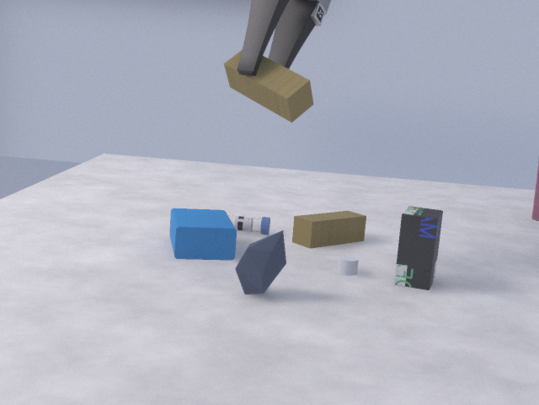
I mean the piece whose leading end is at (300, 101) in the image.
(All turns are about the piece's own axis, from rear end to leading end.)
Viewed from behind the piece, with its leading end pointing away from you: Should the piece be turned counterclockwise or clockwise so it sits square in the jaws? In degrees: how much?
clockwise, 21.5°

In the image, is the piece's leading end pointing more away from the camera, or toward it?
toward

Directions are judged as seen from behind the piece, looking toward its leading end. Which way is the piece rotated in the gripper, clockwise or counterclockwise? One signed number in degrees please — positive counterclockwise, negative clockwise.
21.5

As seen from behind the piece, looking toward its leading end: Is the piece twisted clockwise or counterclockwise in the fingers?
counterclockwise

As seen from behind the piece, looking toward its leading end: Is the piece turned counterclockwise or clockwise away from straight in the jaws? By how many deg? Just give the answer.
counterclockwise, 21.5°
